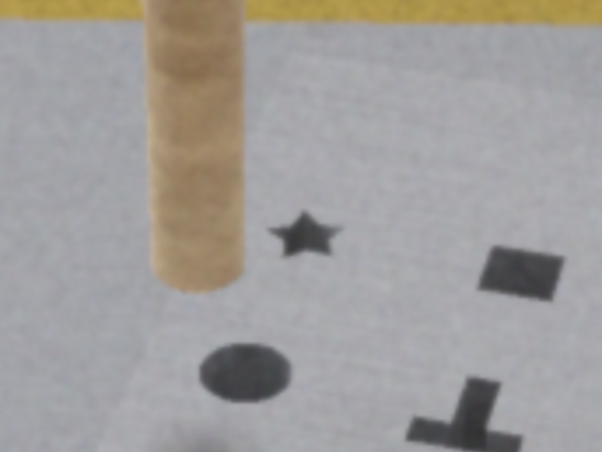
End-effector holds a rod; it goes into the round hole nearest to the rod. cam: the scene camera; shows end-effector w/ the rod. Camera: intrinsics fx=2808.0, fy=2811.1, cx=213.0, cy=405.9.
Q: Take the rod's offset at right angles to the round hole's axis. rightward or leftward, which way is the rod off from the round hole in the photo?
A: leftward
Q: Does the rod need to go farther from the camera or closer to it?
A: Closer to the camera, by 1 mm.
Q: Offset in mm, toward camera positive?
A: -1 mm
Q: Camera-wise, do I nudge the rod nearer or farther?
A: nearer
